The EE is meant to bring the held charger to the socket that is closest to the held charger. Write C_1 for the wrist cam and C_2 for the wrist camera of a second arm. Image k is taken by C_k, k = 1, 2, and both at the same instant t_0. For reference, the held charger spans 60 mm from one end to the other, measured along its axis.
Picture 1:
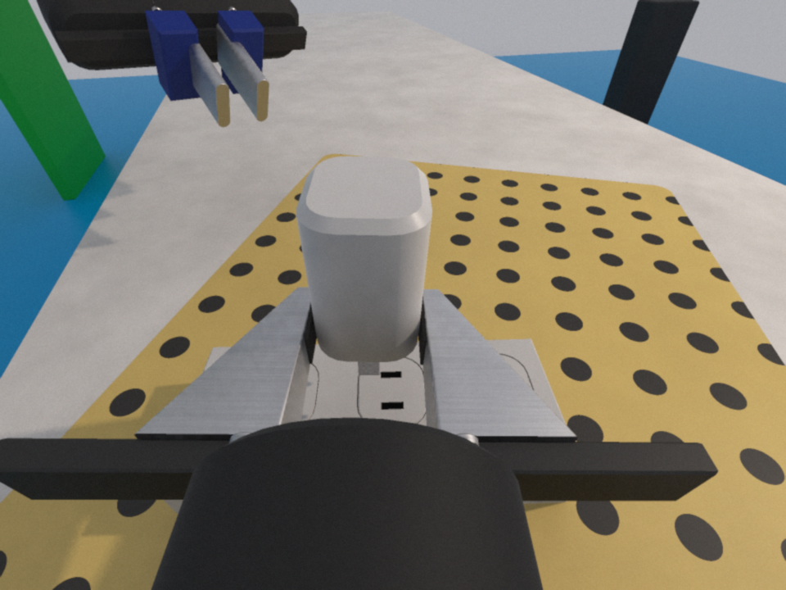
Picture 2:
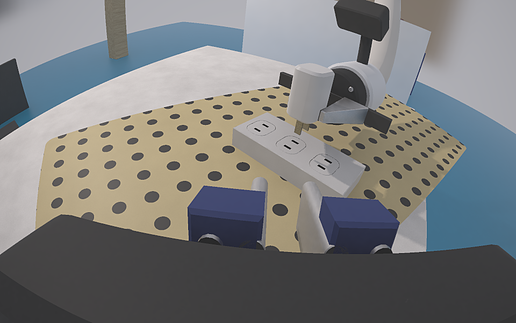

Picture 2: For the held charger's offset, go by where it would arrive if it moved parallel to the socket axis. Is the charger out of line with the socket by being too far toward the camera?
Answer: Yes
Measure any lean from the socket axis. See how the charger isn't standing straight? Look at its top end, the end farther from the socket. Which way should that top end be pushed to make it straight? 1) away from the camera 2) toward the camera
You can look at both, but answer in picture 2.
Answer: 2
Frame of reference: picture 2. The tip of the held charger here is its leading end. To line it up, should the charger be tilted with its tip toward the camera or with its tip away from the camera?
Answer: Tilt it 3° with its tip away from the camera.
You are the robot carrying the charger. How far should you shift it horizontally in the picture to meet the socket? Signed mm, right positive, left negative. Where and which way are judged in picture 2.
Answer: -6.2 mm
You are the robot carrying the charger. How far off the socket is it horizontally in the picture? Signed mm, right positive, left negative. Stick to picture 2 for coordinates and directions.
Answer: +6.2 mm
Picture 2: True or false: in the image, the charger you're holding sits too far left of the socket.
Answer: False
